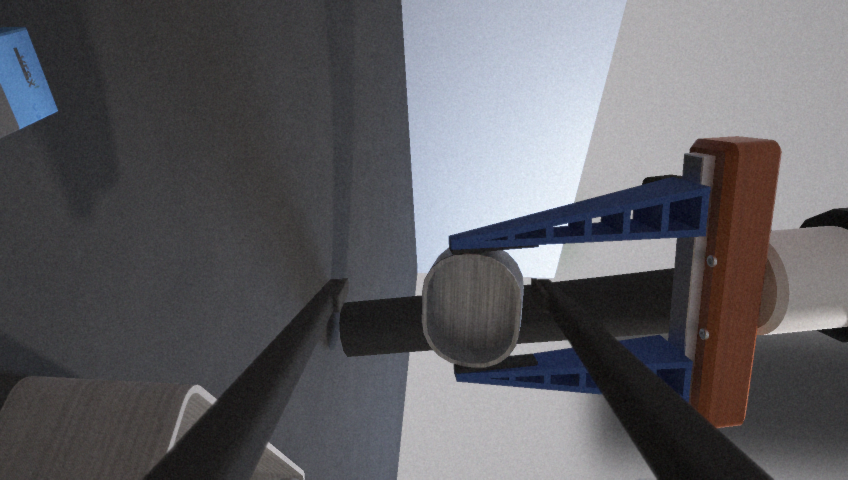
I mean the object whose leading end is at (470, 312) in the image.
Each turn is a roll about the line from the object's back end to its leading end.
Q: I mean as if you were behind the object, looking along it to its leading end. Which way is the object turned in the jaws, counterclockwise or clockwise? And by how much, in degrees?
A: counterclockwise, 4°
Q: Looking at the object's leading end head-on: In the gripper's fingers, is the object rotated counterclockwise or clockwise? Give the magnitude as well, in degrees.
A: clockwise, 4°
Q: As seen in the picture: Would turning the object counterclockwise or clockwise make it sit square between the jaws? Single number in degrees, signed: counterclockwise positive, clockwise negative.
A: 4
